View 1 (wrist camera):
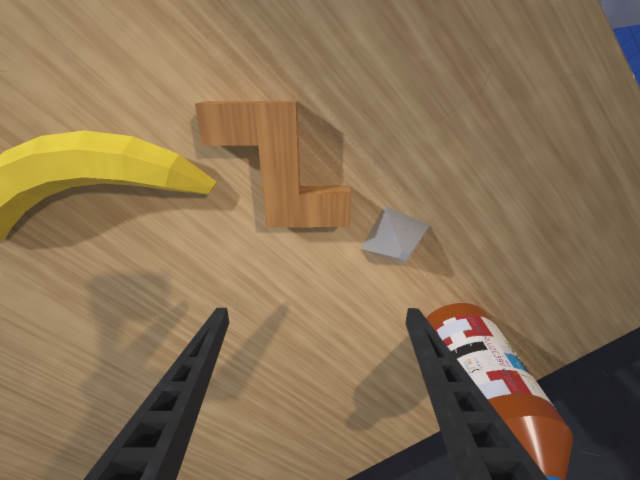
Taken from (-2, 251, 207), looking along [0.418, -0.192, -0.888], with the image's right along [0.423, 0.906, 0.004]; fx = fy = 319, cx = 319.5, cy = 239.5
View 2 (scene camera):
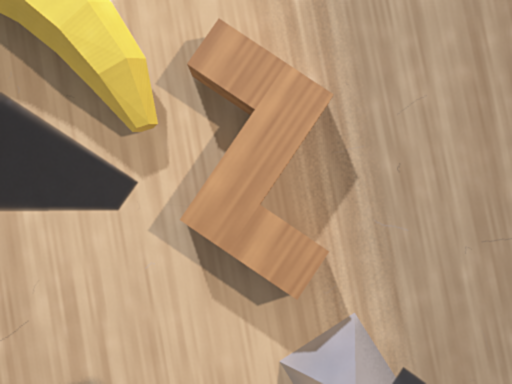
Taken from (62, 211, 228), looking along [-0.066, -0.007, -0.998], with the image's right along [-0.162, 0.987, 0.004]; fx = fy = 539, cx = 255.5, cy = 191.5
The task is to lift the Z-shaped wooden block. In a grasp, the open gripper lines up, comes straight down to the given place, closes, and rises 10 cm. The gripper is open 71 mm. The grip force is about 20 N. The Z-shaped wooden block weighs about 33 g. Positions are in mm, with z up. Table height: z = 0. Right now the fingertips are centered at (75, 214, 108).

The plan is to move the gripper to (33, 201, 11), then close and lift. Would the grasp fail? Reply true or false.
false
